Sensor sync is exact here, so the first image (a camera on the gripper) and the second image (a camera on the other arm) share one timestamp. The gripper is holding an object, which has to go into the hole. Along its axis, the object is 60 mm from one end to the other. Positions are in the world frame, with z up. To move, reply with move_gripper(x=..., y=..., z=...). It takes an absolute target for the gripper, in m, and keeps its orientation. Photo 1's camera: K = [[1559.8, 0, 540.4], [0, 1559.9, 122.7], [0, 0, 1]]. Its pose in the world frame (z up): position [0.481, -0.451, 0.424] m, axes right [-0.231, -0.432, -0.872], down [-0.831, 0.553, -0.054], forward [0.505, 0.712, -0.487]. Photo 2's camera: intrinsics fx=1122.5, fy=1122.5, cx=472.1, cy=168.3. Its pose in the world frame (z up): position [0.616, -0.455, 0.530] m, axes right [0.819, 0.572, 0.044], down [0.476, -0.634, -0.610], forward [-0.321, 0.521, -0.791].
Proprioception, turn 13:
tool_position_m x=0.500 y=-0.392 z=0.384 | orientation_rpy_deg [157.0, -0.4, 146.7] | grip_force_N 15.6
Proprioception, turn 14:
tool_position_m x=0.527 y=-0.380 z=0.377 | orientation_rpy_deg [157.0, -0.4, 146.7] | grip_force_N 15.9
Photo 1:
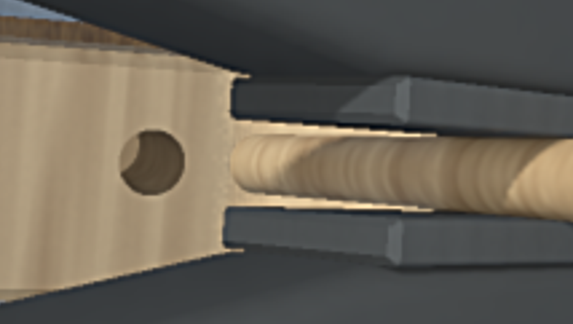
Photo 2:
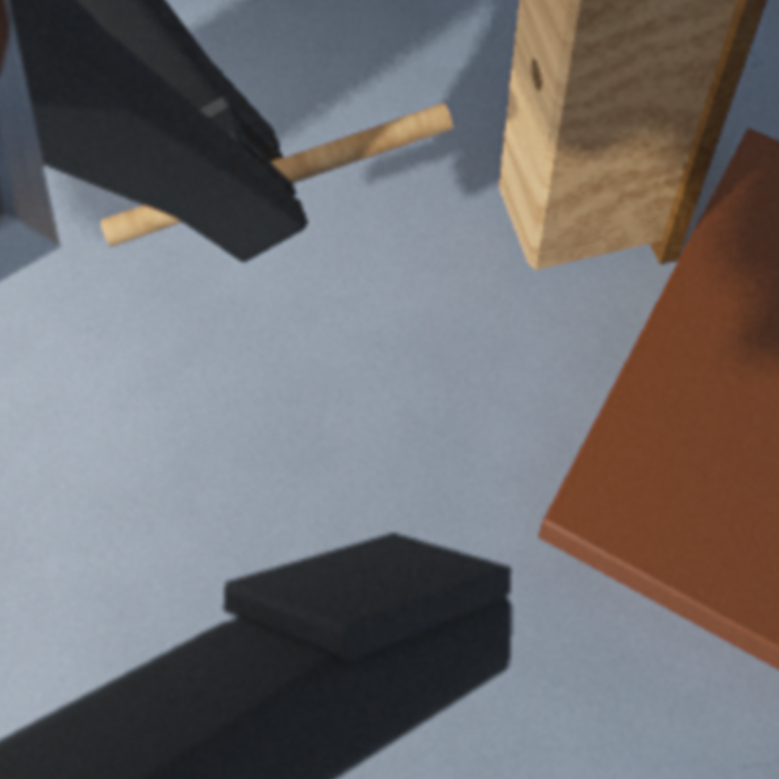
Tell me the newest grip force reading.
15.9 N
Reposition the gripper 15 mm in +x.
move_gripper(x=0.542, y=-0.380, z=0.377)
